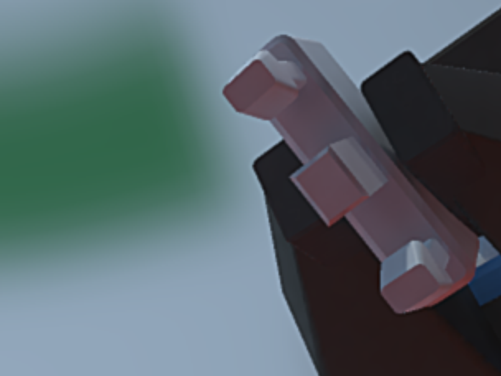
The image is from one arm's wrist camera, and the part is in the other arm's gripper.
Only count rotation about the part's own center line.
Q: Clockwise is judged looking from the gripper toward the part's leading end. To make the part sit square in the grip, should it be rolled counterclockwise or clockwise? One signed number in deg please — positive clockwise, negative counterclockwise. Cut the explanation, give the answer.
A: -4
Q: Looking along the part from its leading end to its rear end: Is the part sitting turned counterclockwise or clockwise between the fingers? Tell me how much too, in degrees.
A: 4° counterclockwise
